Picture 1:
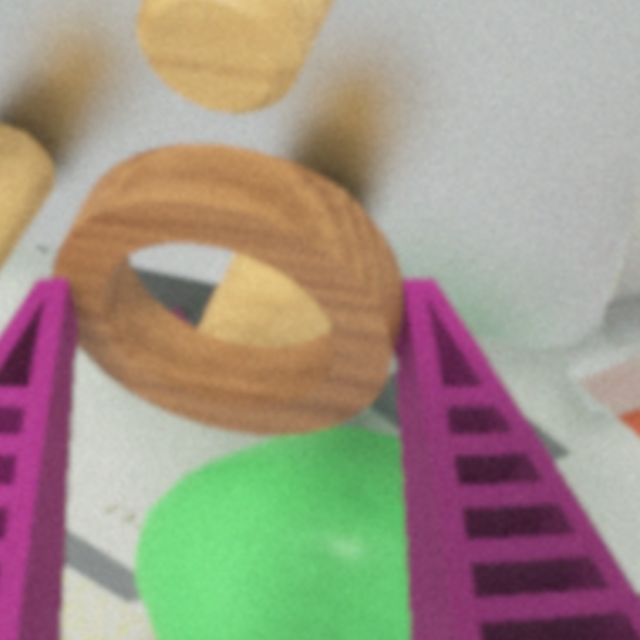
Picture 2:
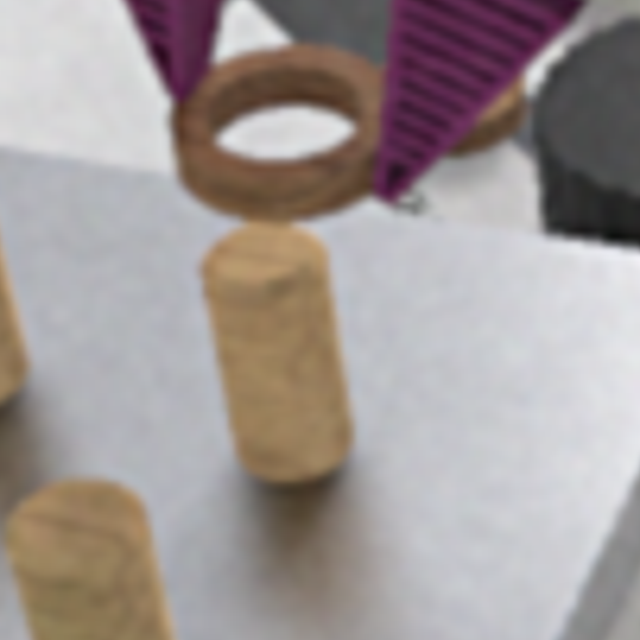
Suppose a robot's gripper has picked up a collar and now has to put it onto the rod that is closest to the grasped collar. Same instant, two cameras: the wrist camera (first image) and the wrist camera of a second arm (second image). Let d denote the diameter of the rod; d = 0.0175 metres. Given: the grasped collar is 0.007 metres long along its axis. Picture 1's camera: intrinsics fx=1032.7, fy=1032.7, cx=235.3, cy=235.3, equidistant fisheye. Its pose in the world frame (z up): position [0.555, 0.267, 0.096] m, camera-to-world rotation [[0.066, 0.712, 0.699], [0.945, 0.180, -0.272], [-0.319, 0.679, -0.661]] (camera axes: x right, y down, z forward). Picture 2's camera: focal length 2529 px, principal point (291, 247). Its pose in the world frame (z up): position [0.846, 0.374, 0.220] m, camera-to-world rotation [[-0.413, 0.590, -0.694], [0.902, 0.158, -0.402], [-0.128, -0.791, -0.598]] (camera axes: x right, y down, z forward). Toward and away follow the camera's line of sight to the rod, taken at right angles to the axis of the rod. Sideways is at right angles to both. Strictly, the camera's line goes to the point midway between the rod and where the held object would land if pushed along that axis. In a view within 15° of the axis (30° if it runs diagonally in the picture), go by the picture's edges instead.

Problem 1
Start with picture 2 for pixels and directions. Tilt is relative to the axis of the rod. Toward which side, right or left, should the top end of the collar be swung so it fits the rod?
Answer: left
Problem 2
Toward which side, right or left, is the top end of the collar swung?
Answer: right
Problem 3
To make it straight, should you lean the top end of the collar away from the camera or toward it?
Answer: away
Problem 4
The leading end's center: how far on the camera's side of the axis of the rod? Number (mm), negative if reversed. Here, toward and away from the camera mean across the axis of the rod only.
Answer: 10.2
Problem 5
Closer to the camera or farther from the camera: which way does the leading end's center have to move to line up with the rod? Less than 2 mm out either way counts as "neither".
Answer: Farther
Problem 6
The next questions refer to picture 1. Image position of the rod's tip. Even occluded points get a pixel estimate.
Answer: (210, 55)
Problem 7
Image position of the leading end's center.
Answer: (237, 271)
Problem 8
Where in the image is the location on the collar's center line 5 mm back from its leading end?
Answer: (222, 315)
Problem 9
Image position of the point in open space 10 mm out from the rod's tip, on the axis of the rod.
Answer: (173, 116)
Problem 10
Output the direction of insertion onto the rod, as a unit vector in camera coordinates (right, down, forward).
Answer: [0.32, -0.68, 0.66]
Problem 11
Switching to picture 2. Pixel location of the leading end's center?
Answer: (287, 154)
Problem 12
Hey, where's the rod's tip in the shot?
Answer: (261, 250)
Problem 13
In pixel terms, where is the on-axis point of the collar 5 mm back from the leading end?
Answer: (284, 122)
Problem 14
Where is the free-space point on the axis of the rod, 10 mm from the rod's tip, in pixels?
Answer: (251, 190)
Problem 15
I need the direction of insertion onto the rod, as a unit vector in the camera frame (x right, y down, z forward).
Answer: [0.13, 0.79, 0.60]
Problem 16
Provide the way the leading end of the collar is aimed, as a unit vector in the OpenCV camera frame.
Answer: [0.07, 0.78, 0.62]
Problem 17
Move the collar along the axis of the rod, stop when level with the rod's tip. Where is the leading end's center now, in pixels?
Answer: (309, 289)
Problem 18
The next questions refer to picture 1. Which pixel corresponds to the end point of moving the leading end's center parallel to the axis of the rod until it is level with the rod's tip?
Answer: (307, 118)
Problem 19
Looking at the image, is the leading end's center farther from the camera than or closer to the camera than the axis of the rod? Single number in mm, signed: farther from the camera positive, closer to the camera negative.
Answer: 1.4
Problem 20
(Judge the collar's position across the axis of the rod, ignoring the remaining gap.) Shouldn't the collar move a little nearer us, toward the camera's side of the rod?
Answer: Yes
